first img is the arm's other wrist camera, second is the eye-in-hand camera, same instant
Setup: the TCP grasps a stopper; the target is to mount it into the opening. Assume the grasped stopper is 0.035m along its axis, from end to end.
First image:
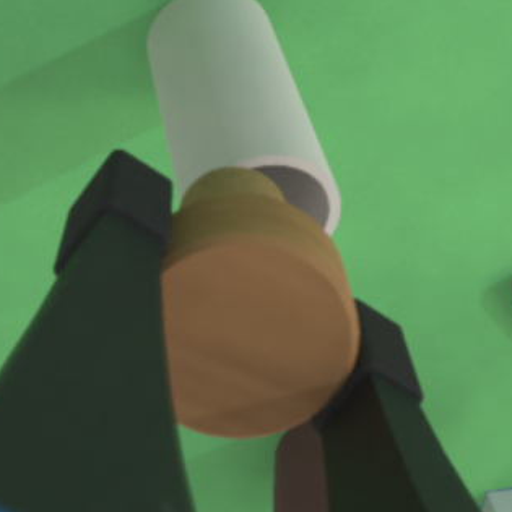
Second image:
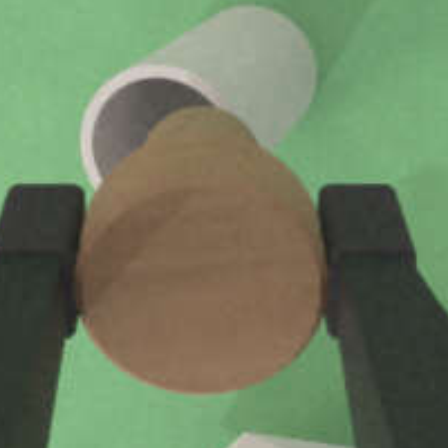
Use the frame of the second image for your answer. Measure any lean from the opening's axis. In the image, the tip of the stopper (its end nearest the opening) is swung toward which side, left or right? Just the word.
left
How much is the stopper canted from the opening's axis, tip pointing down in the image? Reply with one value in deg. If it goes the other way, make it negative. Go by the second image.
-7.8
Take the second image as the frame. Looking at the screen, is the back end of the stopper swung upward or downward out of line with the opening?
downward
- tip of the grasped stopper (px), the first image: (232, 216)
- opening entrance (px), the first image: (264, 218)
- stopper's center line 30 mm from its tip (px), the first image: (239, 320)
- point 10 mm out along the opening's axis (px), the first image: (277, 262)
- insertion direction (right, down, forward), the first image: [-0.18, -0.56, 0.81]
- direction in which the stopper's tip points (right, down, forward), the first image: [-0.03, -0.32, 0.95]
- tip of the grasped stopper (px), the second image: (201, 161)
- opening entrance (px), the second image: (161, 149)
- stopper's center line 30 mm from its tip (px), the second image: (201, 269)
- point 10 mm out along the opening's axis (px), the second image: (138, 169)
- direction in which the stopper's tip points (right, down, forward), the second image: [0.00, -0.41, 0.91]
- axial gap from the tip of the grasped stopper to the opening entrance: 3.5 mm
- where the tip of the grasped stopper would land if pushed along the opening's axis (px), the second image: (208, 154)
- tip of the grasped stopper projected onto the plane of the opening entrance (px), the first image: (228, 201)
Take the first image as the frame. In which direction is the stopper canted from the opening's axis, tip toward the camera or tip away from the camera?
away
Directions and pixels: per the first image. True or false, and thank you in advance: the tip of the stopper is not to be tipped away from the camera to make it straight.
True
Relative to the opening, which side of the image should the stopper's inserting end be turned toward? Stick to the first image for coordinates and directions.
Left
